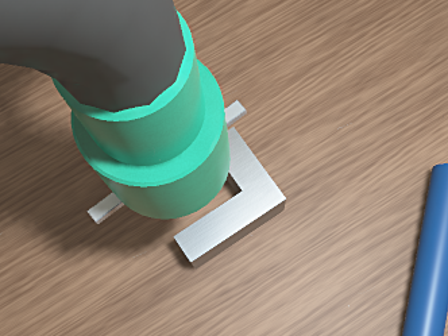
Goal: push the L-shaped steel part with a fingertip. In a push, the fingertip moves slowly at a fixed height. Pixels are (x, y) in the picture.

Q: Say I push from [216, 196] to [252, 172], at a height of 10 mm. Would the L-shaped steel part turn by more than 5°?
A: Yes
